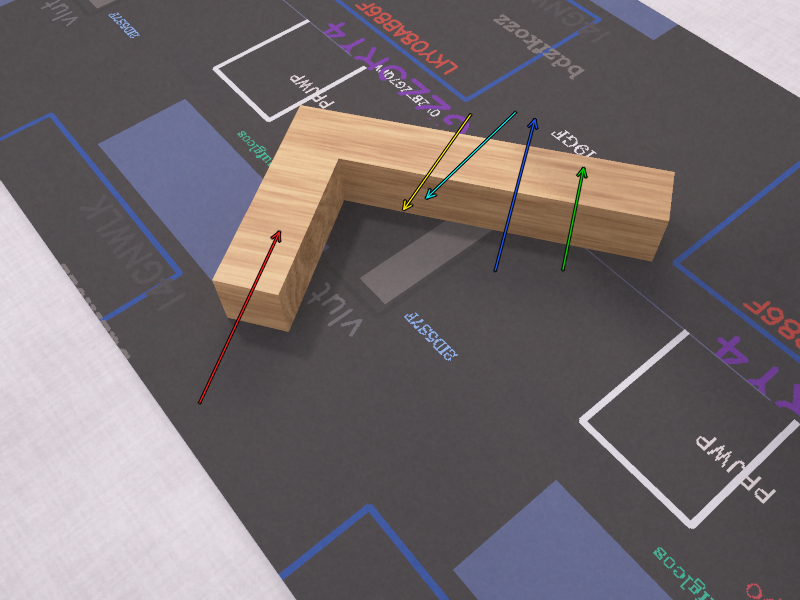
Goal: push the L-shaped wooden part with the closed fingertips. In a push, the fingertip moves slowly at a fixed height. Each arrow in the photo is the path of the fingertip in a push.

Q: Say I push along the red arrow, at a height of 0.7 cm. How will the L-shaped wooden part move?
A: It slides, and turns clockwise by about 20° (seen from above).

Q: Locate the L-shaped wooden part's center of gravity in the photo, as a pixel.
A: [415, 197]
